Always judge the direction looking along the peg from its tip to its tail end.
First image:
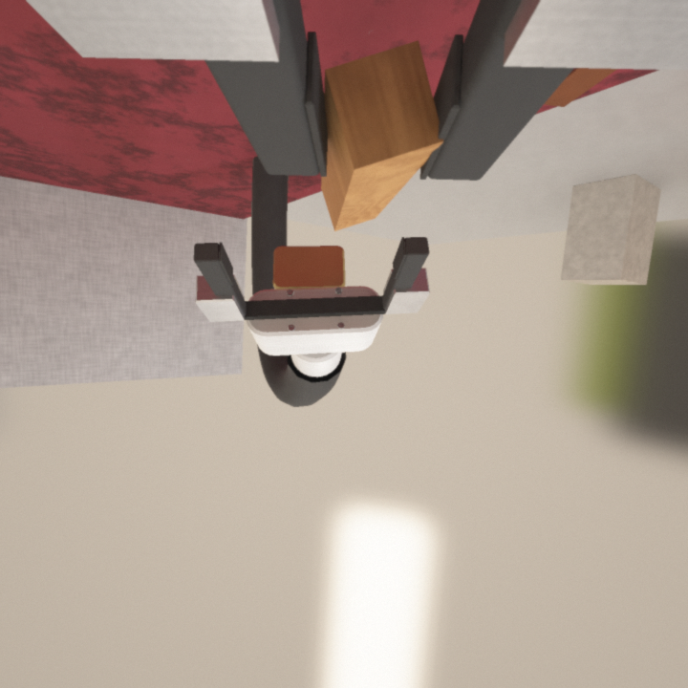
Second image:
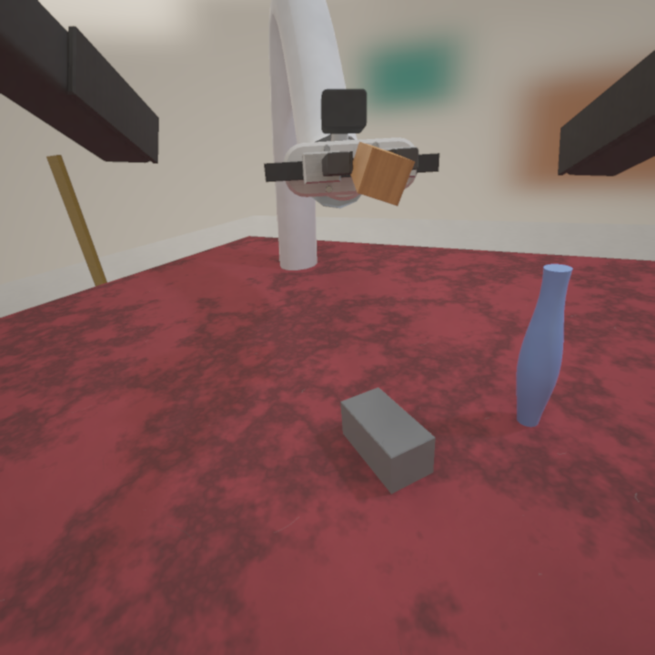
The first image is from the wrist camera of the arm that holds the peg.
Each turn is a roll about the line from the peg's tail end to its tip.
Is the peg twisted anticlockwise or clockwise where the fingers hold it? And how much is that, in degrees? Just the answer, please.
clockwise, 20°
